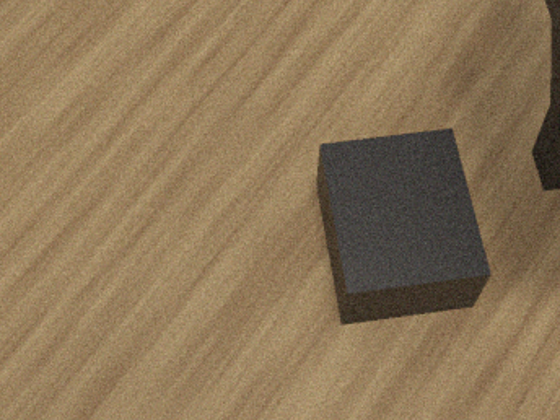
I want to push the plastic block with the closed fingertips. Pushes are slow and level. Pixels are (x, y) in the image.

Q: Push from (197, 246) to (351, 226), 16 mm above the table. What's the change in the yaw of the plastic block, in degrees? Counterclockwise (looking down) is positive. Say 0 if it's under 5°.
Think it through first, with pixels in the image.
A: In the image, it goes mostly right.
The center of mass is at (397, 226). Projected to the push's height, it's at (398, 220).
The push's line passes through the center of mass.
Pushing right, through the center of mass, slides it with almost no turn.
Answer: 0
